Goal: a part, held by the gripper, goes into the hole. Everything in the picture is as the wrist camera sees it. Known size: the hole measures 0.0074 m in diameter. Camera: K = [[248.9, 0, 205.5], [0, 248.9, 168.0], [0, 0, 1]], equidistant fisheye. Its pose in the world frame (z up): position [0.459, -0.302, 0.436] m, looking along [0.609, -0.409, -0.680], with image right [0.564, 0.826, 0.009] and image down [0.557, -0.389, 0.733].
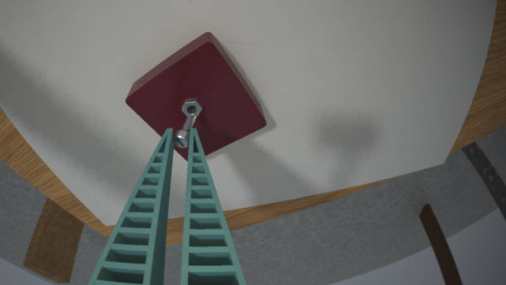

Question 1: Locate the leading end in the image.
[192, 116]

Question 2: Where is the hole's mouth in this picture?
[191, 109]

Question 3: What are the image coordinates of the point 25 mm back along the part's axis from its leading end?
[180, 141]

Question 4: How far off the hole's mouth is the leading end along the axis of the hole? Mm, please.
3.7 mm

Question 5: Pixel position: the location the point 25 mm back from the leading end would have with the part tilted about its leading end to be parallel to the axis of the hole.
[191, 139]

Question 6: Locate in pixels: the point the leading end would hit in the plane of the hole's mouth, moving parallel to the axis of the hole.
[192, 113]

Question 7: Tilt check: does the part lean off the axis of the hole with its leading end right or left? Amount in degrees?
Right, 16°

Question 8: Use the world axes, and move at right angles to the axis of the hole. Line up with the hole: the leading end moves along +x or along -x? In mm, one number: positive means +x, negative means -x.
-3.1

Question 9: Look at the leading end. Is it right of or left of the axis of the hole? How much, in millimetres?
Right, 0.9 mm

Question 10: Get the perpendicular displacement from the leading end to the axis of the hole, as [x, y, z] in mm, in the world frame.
[-3.1, 1.4, 0.0]

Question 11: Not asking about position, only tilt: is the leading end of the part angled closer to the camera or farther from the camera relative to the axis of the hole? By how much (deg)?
Closer, 9°

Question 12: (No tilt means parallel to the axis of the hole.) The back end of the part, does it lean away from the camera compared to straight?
Yes

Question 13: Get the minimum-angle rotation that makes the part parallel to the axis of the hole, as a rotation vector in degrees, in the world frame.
[-18, 3, 0]

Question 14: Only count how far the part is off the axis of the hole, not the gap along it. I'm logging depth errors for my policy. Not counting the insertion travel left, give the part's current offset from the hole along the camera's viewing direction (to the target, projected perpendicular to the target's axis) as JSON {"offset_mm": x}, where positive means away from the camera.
{"offset_mm": 3.3}

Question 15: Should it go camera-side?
Yes.
